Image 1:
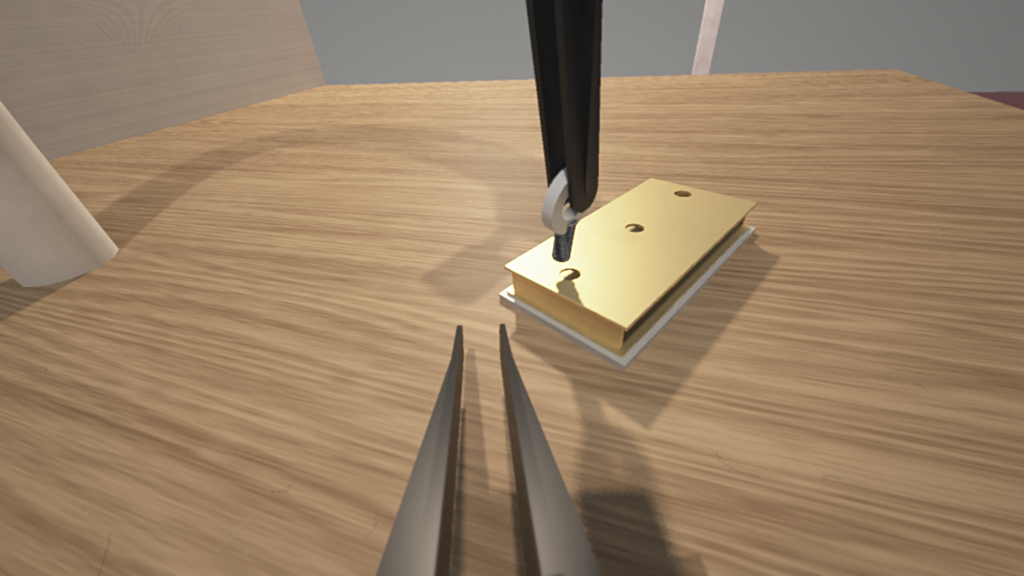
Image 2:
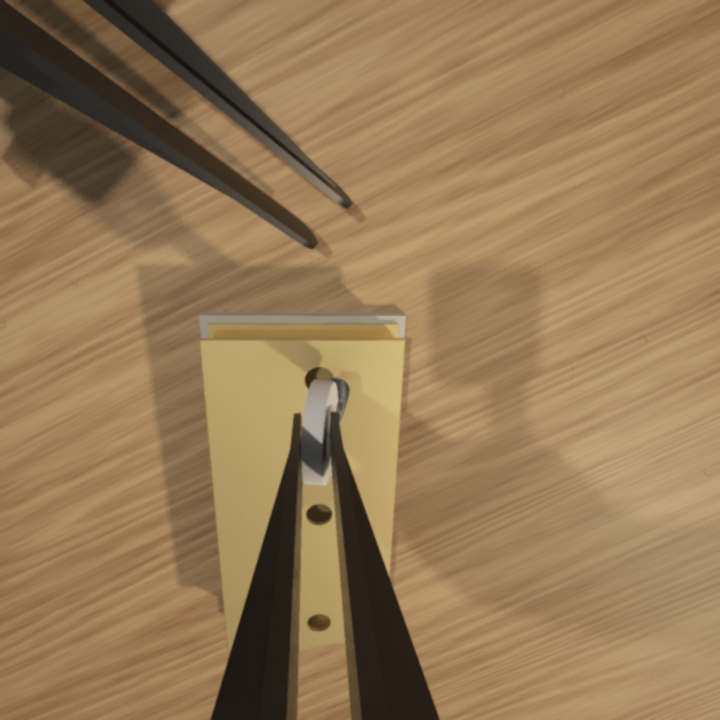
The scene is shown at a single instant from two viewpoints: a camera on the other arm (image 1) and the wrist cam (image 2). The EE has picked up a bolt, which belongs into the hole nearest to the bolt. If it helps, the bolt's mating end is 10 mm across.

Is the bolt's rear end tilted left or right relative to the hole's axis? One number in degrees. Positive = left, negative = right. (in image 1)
-6
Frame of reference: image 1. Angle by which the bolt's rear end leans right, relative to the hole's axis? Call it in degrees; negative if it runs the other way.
6
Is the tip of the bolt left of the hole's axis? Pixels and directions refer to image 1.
yes
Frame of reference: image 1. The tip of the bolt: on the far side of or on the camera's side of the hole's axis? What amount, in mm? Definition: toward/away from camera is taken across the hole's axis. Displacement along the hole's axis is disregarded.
3.7 mm to the far side
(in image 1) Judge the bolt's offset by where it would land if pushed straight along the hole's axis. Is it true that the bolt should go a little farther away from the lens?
No
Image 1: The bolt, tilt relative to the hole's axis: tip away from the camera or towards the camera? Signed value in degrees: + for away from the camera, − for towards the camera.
10
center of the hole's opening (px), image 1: [570, 273]
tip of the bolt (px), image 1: [560, 256]
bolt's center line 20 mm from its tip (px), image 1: [565, 224]
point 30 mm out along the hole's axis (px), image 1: [571, 219]
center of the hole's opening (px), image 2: [319, 380]
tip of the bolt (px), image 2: [336, 389]
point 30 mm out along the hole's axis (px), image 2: [321, 420]
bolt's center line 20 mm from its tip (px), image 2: [328, 412]
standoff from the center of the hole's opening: 7.7 mm
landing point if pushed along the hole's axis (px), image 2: [335, 380]
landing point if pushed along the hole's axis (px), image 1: [560, 269]
